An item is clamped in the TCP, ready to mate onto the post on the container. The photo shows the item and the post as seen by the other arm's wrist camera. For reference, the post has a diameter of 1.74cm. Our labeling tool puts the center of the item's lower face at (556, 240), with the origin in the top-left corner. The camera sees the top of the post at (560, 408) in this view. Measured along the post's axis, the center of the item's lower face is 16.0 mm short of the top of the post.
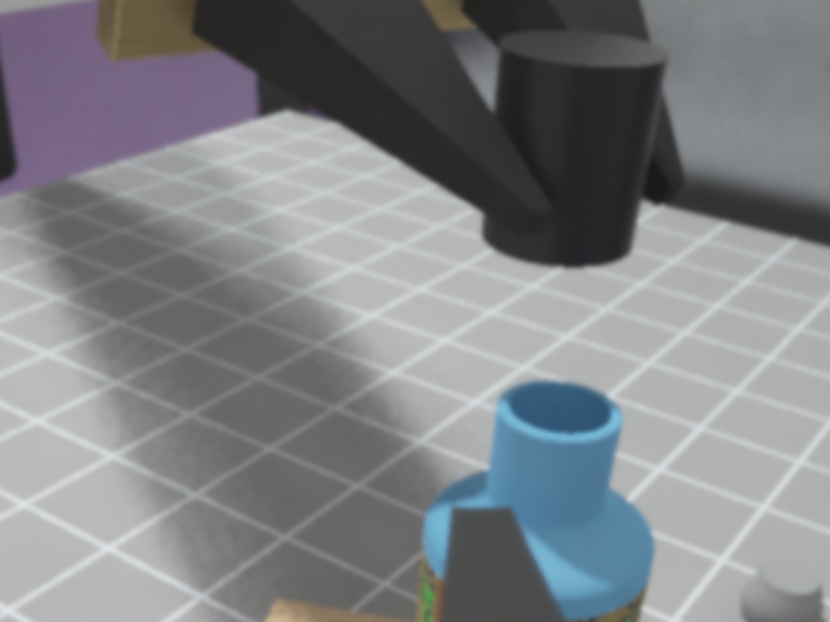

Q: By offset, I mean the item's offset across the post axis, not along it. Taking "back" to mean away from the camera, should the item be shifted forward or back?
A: forward
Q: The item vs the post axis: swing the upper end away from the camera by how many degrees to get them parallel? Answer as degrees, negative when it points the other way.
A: -1
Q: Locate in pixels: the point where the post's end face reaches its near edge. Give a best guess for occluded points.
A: (555, 439)
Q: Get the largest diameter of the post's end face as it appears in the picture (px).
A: 127 px
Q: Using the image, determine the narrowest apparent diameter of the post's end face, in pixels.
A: 60 px
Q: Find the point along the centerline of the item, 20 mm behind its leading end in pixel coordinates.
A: (577, 89)
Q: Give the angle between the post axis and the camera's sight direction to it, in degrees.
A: 62°
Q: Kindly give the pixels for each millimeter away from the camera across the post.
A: 3.4
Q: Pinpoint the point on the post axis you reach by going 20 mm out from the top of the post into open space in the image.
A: (583, 266)
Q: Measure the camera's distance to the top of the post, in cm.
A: 15.1 cm
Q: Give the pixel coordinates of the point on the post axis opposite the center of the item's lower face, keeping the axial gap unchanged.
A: (578, 296)
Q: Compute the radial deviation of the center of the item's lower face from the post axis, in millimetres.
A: 19.6 mm
